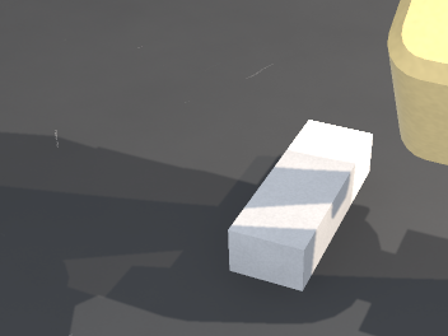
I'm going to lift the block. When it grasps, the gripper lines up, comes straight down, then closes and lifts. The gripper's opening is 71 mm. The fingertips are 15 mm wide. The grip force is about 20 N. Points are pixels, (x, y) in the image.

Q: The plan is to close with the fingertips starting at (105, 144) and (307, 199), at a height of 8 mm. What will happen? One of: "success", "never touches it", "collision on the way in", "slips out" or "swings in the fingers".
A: collision on the way in
